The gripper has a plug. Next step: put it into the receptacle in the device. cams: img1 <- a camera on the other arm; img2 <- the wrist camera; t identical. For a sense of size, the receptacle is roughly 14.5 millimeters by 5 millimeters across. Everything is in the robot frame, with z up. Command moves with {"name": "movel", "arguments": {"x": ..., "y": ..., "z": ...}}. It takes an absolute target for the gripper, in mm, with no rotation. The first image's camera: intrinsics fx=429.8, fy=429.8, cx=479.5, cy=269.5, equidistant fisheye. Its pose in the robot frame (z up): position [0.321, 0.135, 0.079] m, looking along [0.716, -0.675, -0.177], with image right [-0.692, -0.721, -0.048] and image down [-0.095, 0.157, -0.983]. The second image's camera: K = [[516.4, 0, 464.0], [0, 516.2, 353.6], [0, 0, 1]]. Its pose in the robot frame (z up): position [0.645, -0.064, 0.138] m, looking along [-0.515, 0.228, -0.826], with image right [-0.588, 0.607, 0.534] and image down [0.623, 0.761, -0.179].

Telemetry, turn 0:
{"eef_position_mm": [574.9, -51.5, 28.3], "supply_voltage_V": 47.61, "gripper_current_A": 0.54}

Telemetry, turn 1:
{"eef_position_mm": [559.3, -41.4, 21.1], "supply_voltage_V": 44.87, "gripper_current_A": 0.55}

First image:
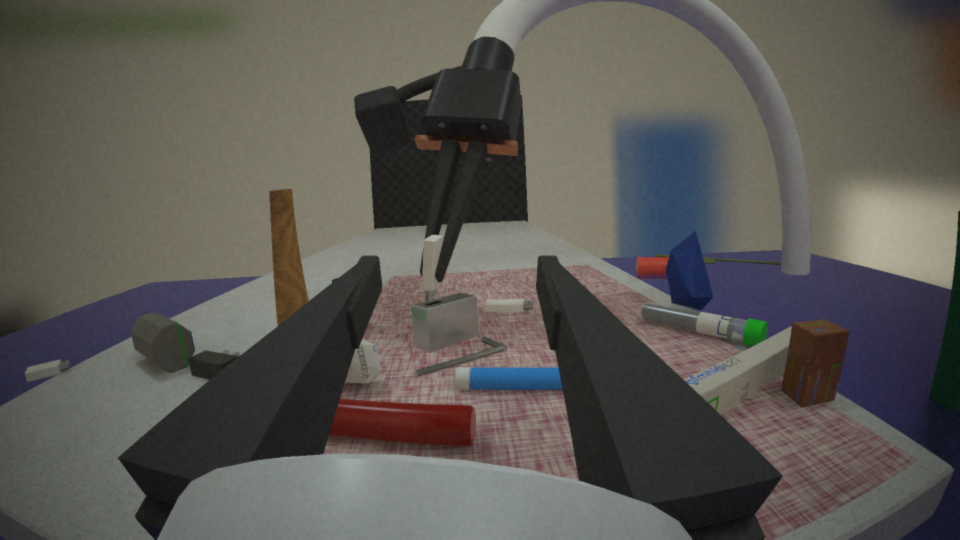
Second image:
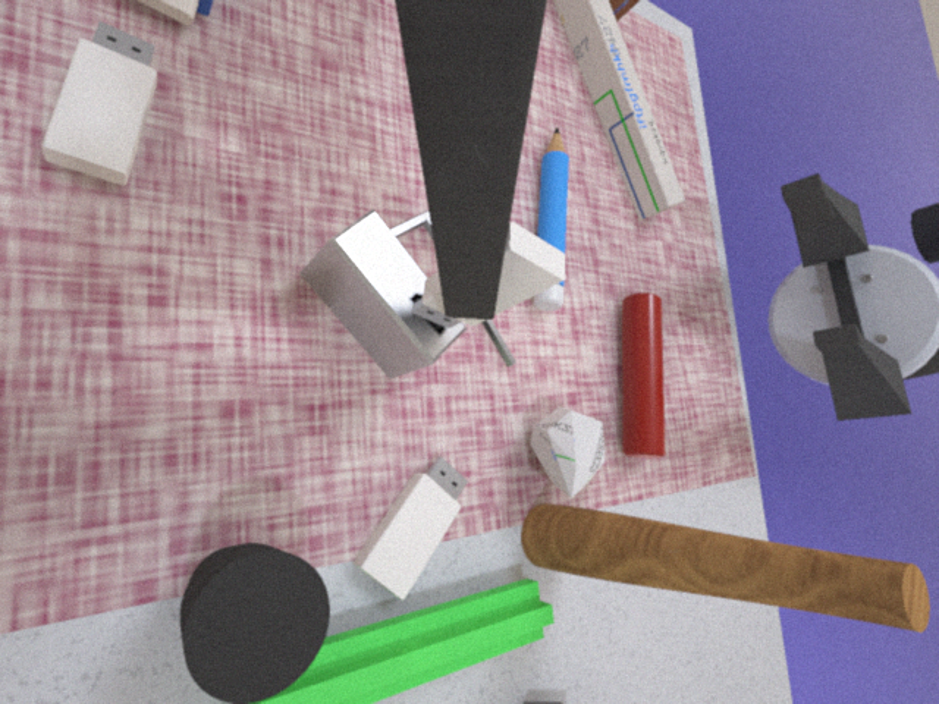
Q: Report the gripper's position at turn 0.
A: [574.9, -51.5, 28.3]

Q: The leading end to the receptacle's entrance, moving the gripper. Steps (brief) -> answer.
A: Now at [559.3, -41.4, 21.1]
Move by [-2.1, -0.2, -3.4]
x: 559.3 - 2.1 = 557.2
y: -41.4 - 0.2 = -41.6
z: 21.1 - 3.4 = 17.7
Answer: {"name": "movel", "arguments": {"x": 557.2, "y": -41.6, "z": 17.7}}

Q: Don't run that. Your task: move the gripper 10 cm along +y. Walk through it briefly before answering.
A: Now at [559.3, -41.4, 21.1]
Move by [0.0, 100.0, 0.0]
x: 559.3 + 0.0 = 559.3
y: -41.4 + 100.0 = 58.6
z: 21.1 + 0.0 = 21.1
Answer: {"name": "movel", "arguments": {"x": 559.3, "y": 58.6, "z": 21.1}}
